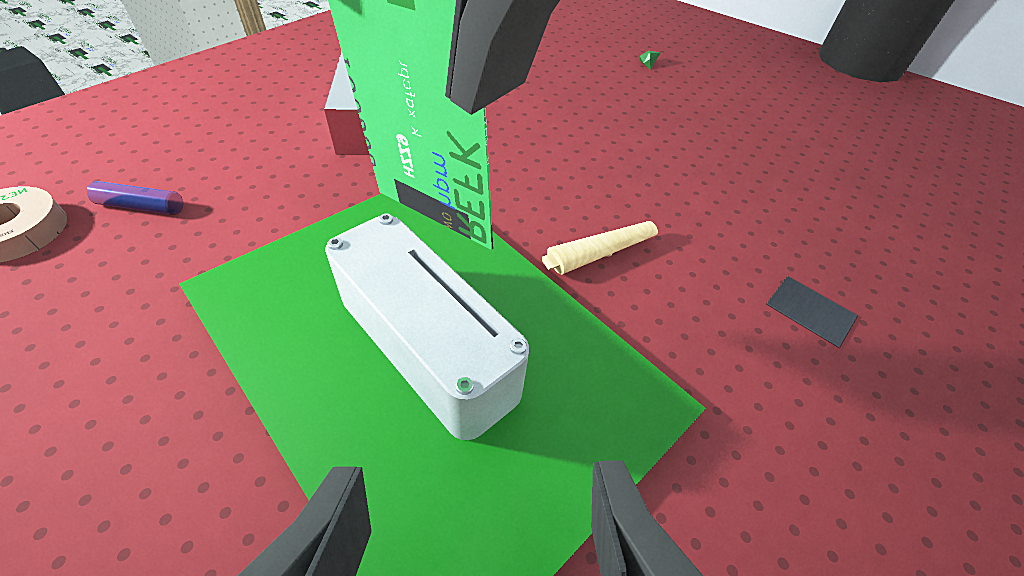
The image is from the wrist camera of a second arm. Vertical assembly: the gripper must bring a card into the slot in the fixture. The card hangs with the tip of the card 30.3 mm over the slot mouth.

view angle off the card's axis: 50°
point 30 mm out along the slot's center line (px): (448, 235)
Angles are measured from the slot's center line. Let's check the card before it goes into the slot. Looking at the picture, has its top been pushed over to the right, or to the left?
Left
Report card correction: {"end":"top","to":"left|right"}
{"end":"top","to":"right"}
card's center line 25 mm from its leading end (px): (422, 159)
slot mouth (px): (451, 290)
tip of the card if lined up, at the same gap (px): (448, 234)
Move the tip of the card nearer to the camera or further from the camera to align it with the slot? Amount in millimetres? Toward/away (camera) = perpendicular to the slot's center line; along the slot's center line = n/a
8 mm nearer
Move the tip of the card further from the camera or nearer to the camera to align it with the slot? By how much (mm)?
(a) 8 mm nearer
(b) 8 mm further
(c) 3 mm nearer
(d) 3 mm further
a
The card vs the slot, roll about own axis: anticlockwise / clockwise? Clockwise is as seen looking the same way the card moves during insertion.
anticlockwise
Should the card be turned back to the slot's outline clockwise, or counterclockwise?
clockwise
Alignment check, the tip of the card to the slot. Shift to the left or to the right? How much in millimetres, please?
5 mm right
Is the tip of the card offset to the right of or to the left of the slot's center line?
left
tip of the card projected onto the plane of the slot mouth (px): (438, 275)
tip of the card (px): (433, 219)
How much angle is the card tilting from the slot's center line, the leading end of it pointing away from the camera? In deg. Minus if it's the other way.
-2
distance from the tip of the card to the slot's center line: 10 mm
